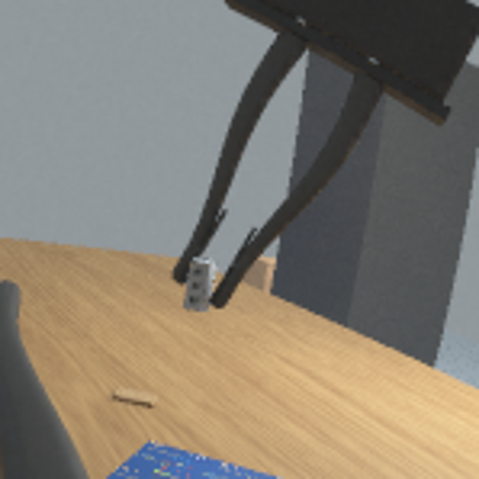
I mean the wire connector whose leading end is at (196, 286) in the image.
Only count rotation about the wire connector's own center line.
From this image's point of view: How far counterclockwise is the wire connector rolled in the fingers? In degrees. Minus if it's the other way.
21
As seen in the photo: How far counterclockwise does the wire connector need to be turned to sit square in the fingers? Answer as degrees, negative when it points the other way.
-21
